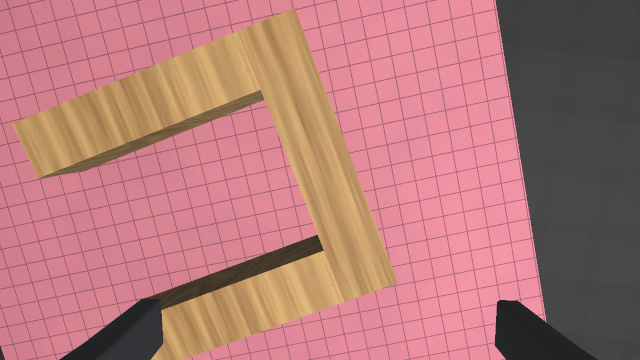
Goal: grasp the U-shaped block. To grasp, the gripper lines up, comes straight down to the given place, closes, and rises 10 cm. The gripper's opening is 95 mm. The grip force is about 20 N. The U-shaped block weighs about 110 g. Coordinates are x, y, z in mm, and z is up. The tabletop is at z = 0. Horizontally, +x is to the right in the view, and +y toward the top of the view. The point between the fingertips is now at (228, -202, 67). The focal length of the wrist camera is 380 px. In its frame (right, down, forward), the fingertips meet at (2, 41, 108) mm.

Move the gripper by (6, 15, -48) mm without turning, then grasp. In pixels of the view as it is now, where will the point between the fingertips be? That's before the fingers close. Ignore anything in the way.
(343, 229)

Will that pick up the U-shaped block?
Yes.
